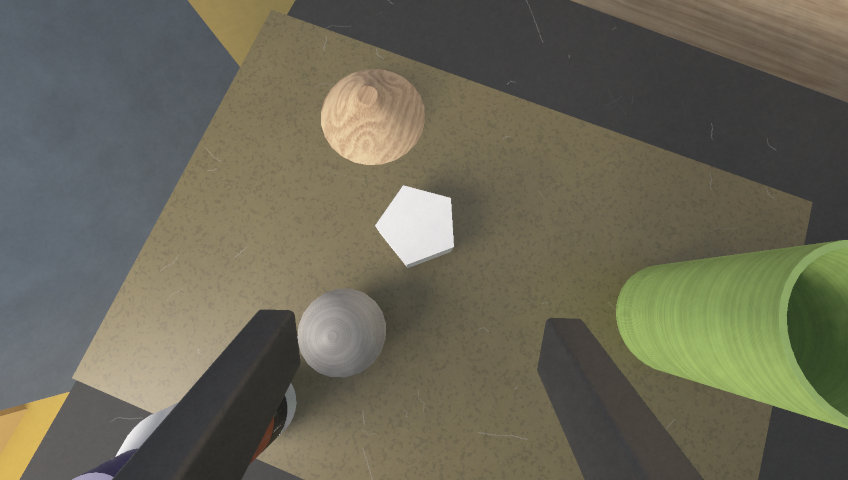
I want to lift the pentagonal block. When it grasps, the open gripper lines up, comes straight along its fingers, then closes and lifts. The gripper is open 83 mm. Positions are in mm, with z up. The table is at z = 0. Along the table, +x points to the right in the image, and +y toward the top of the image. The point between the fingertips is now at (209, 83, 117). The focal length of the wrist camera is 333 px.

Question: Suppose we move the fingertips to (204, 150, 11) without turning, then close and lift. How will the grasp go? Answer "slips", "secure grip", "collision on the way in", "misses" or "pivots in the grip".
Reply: secure grip
